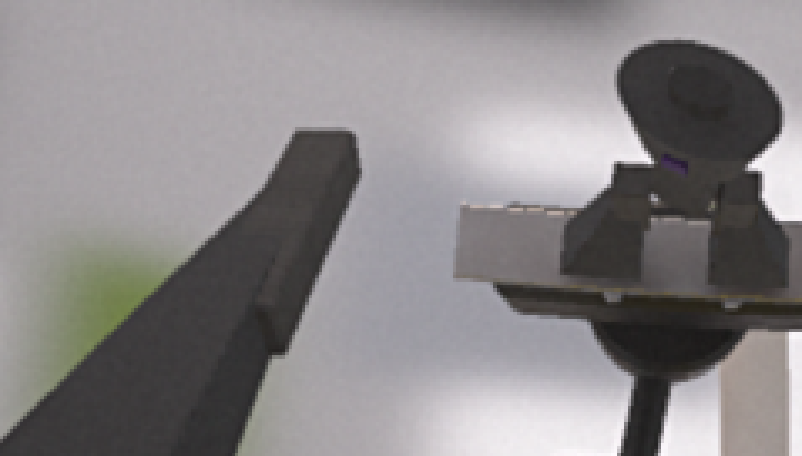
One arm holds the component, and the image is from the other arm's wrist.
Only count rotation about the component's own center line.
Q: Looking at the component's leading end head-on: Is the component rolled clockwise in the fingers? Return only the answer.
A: yes
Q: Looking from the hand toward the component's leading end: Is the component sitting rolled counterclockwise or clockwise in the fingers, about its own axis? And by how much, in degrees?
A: counterclockwise, 20 degrees
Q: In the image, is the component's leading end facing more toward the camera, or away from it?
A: toward
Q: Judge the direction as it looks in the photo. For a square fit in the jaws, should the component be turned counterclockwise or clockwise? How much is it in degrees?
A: counterclockwise, 20 degrees
